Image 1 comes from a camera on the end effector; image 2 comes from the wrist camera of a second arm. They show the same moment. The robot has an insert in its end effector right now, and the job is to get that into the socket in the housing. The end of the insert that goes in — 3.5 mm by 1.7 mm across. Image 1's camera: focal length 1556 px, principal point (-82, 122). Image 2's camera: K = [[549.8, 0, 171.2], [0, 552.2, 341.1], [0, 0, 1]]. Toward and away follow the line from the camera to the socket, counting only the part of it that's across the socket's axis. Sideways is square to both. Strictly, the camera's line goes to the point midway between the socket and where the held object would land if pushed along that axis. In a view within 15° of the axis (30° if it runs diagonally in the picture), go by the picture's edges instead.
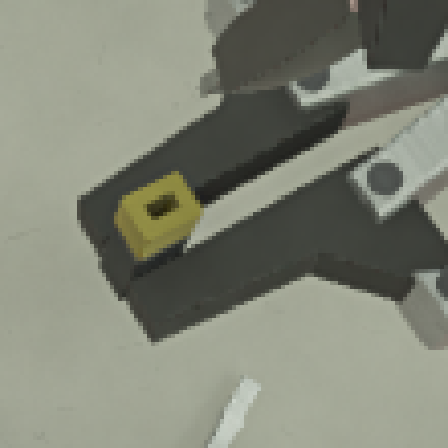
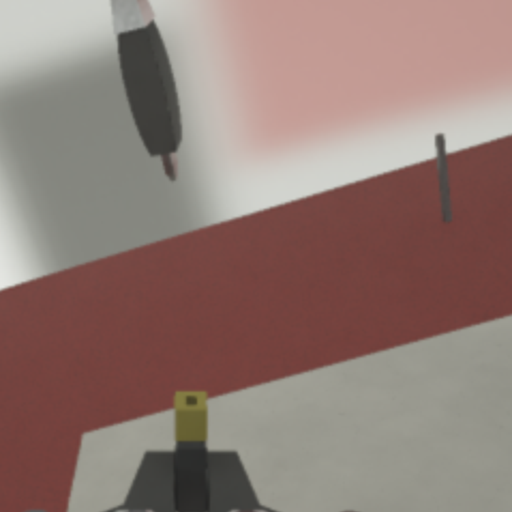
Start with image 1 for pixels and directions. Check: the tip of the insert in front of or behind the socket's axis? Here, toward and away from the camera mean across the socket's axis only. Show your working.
Image 1: leading end at (206, 90), socket at (162, 205)
Image 2: leading end at (174, 179), socket at (190, 400)
Let g be the gap along the axis, d the offset away from image 1's camera, and s the offset to the right in image 1
s ≈ -0.6 mm
In image 1 it looks 11.5 mm out along the axis: 0.4 g + 0.91 d = 11.5
In image 2 it looks 37.8 mm out along the axis: 0.9 g - 0.35 d - 0.26 s = 37.8
Solving: g = 39.9 mm, d = -4.9 mm
So: in front
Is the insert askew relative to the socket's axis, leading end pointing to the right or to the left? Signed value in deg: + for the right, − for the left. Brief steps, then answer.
Leading end at (206, 90)
10 mm back along its center line: (270, 49)
If it were straight, that would be at (228, 40)
The difference has a component of 42.9 px to the right
At about 11.63 px/mm, that's 42.9 / 11.63 = 3.7 mm
Its tail end leans asin(3.7 / 10) = 22° that way, so its leading end points to the left
So: -22
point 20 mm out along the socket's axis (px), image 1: (193, 135)
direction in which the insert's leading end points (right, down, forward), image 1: [-0.41, 0.34, 0.85]
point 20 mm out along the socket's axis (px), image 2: (190, 297)
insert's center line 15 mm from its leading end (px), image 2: (151, 88)
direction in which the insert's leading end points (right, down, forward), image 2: [0.24, 0.76, 0.61]
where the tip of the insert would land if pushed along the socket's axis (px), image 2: (177, 390)
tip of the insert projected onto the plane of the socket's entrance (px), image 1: (141, 240)
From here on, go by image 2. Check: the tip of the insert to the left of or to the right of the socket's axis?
left
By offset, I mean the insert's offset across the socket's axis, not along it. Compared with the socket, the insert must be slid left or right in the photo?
Right
